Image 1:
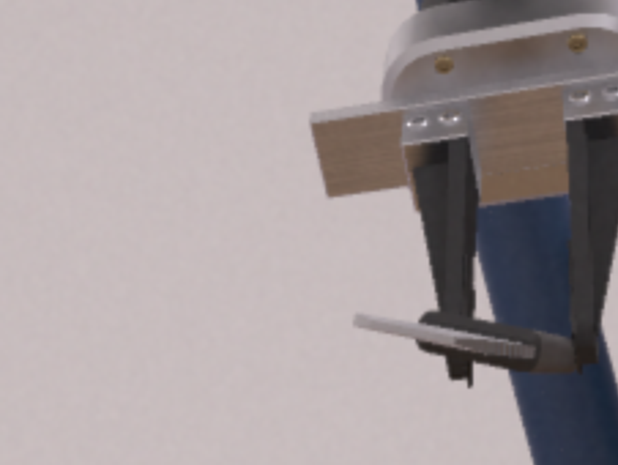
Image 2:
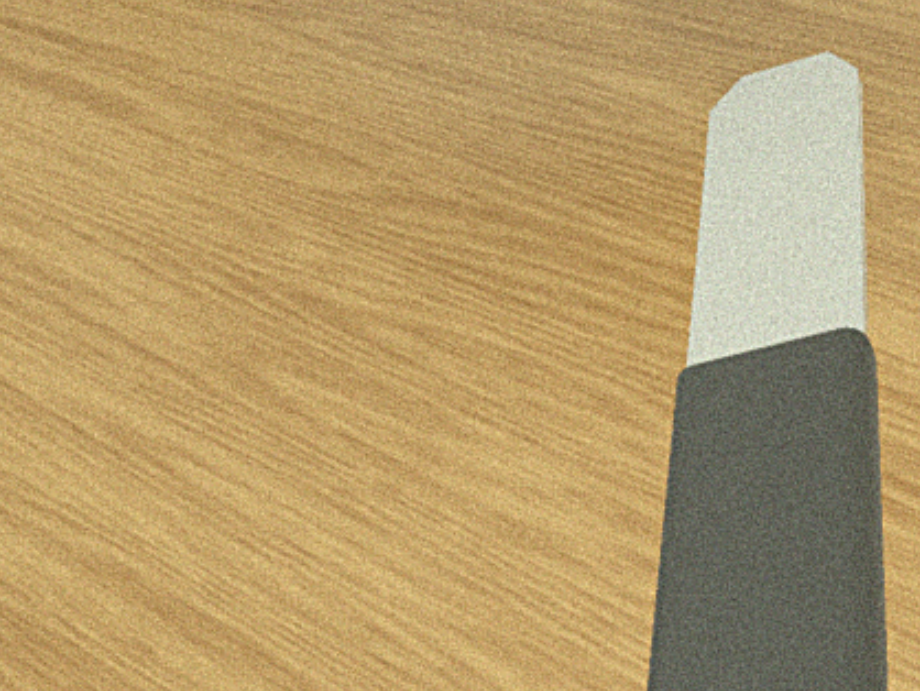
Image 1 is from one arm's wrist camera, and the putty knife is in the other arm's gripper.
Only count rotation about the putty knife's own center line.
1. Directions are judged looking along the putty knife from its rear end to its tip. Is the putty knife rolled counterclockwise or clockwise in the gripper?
Counterclockwise

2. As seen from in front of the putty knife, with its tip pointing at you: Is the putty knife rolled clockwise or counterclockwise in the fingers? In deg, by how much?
19° clockwise
